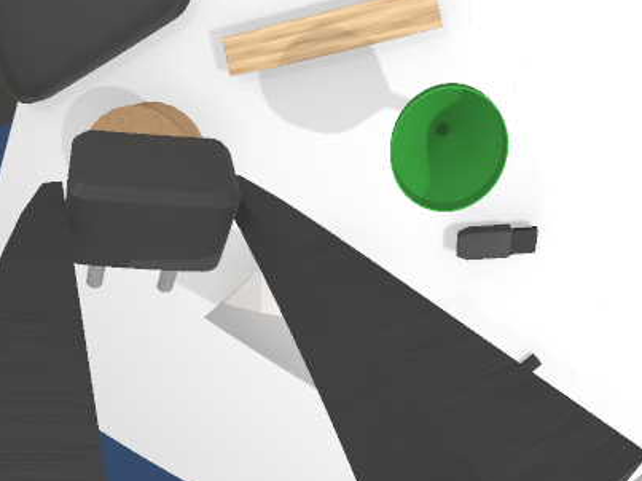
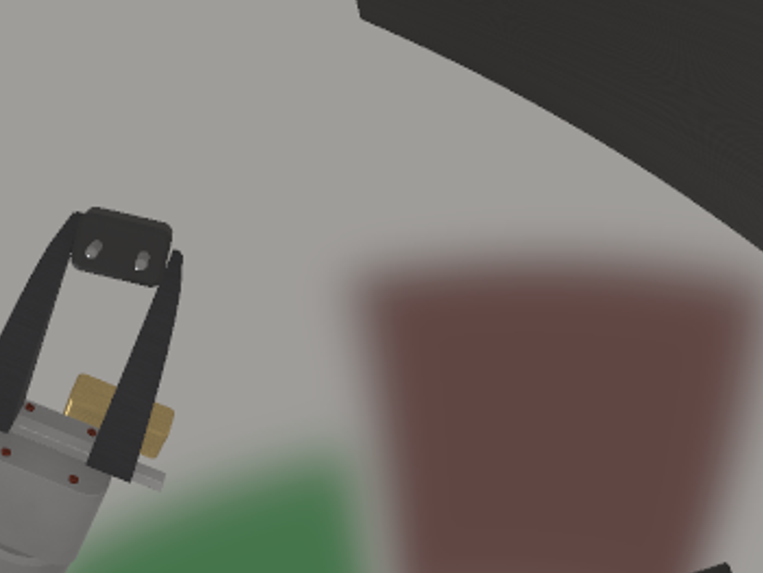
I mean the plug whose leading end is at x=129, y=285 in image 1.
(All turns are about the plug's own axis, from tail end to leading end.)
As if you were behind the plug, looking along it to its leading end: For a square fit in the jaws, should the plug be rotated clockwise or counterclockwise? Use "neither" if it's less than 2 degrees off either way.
Counterclockwise
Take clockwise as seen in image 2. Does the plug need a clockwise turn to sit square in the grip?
Yes
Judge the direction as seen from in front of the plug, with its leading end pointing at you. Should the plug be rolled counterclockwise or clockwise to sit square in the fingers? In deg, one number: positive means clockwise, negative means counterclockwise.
8.0
